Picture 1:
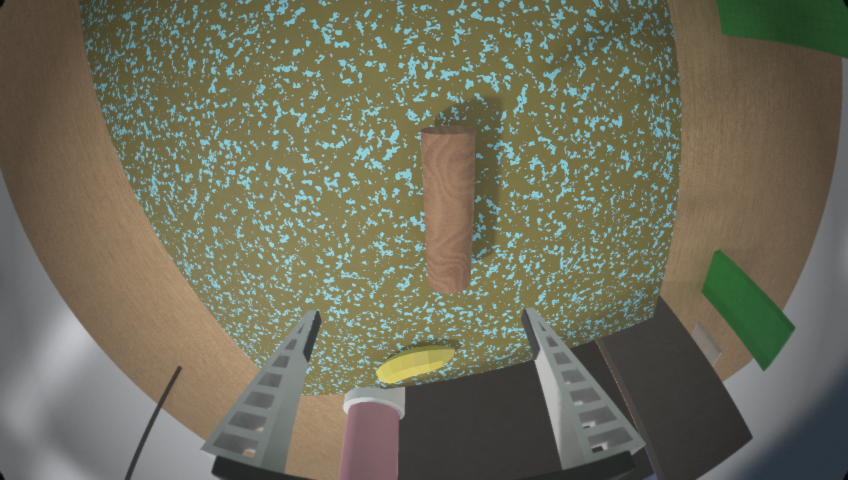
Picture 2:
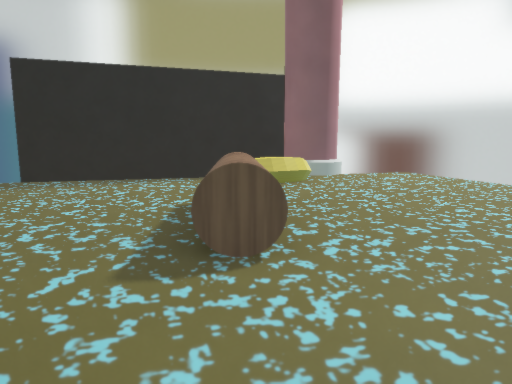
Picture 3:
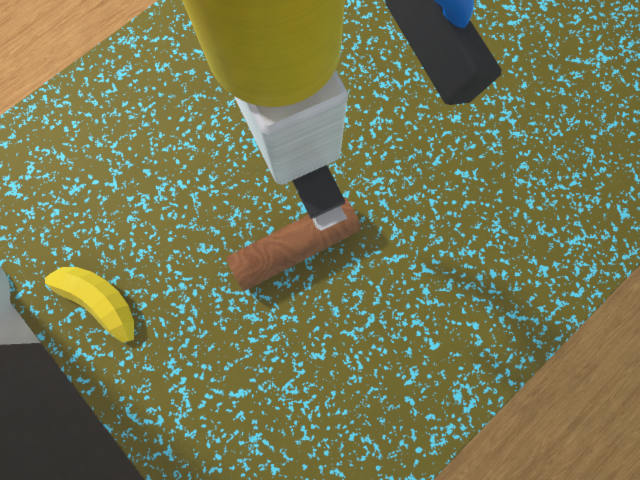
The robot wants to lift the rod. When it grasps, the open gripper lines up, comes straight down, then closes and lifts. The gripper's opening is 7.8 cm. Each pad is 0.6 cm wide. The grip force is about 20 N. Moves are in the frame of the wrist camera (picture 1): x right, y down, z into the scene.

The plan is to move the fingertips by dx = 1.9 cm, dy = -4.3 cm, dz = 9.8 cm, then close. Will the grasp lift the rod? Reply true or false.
false

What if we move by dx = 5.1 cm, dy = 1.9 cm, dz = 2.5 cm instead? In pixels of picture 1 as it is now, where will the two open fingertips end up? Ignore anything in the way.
[447, 344] and [594, 332]

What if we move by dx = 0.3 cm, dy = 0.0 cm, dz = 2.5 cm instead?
[343, 303] and [511, 301]

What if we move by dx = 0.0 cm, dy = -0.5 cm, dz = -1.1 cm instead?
[309, 308] and [531, 306]

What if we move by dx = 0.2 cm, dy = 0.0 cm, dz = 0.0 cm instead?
[324, 316] and [525, 313]

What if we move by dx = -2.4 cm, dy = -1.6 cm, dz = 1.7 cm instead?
[283, 270] and [457, 270]

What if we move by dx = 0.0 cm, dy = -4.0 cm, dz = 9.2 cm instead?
[365, 224] and [479, 223]

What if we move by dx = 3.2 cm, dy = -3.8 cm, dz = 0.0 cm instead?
[402, 215] and [594, 216]

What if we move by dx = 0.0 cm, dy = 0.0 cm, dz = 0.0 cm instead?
[320, 315] and [521, 313]
